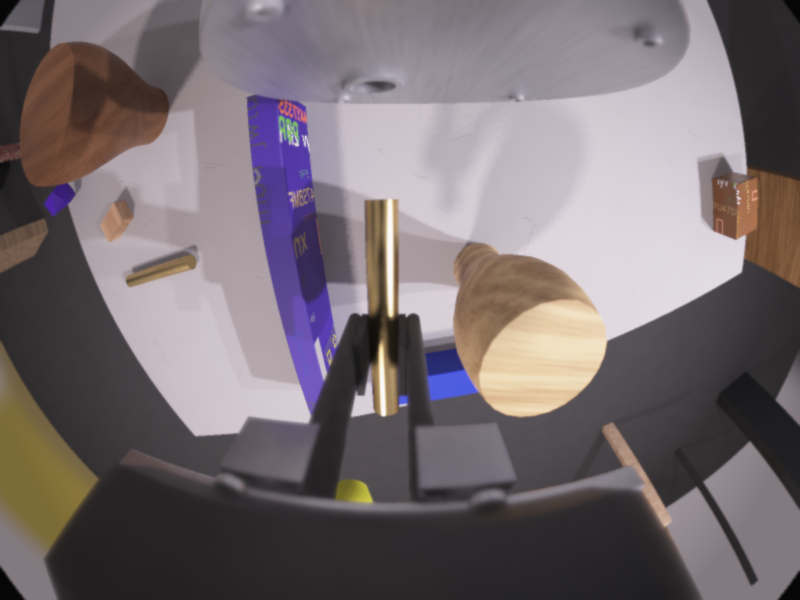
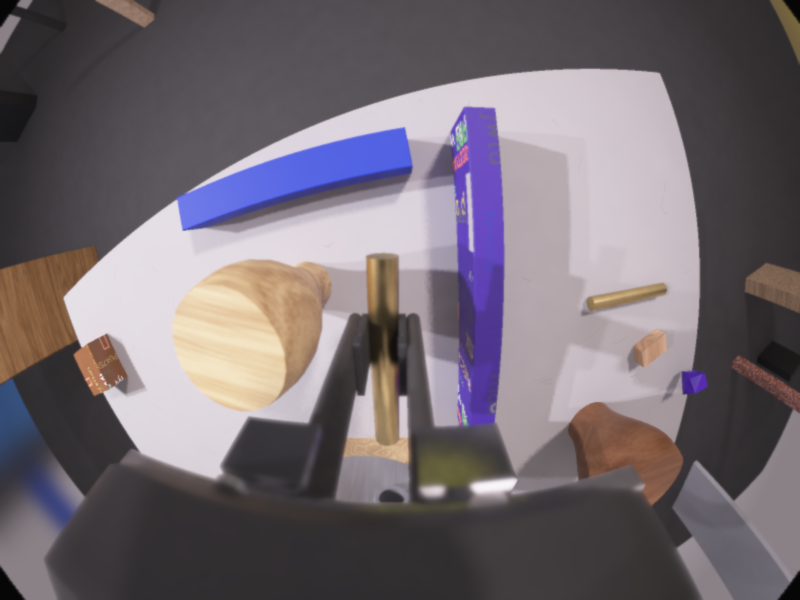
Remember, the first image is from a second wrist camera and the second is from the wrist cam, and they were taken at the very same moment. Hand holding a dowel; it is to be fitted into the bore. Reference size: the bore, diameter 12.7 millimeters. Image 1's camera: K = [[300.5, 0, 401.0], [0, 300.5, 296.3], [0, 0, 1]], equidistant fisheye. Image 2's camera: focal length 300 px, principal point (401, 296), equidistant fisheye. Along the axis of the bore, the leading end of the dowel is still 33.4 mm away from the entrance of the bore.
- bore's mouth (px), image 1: (373, 87)
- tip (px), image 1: (381, 199)
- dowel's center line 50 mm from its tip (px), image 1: (384, 343)
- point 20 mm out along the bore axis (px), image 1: (377, 155)
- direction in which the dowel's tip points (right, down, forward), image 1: [0.00, -0.94, -0.33]
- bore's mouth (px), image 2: (391, 498)
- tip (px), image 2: (387, 437)
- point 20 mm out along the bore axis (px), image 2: (388, 472)
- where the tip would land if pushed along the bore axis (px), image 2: (392, 483)
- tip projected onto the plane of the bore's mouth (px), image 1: (375, 95)
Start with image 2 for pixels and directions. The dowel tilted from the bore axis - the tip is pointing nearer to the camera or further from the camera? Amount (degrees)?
further, 5 deg
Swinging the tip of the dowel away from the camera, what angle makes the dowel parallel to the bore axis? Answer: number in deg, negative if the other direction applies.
-5
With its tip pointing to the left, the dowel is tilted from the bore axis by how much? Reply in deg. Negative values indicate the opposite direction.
3
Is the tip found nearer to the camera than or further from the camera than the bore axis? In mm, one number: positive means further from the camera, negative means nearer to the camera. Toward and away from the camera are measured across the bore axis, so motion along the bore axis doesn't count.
9.7
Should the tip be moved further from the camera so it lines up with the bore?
no
